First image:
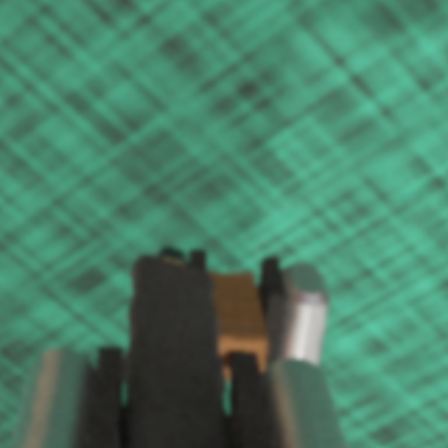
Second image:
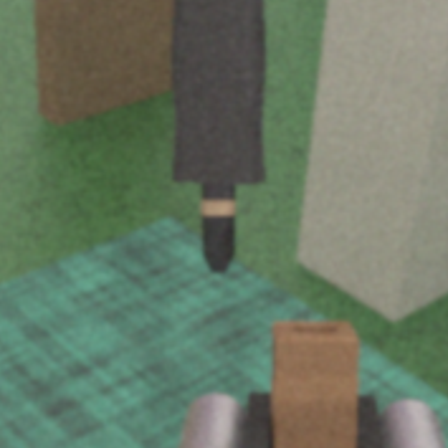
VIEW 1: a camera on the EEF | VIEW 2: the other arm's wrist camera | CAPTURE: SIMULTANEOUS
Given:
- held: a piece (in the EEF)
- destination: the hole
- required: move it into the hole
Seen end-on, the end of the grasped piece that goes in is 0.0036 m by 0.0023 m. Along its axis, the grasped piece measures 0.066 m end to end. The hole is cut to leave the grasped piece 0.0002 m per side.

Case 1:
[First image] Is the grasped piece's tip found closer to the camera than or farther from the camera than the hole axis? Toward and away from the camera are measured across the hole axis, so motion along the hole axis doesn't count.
closer
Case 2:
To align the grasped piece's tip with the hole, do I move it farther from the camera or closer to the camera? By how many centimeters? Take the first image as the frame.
1.65 cm farther
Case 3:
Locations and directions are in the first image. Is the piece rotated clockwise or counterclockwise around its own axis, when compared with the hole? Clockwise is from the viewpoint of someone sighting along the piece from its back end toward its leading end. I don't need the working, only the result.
clockwise
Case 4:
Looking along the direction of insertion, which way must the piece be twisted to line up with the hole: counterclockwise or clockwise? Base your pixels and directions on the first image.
counterclockwise
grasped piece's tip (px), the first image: (172, 250)
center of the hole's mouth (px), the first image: (237, 360)
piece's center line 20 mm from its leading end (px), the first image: (173, 312)
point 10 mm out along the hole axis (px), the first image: (242, 395)
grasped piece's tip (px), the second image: (218, 273)
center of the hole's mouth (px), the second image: (314, 328)
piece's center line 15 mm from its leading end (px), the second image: (218, 131)
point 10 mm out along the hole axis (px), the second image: (316, 222)
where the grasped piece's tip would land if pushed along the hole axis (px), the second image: (218, 291)
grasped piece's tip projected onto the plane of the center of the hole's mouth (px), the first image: (171, 245)
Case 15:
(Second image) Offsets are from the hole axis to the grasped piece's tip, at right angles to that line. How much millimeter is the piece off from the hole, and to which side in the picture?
9.6 mm to the left
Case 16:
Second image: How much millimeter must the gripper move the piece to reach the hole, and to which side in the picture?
9.6 mm to the right
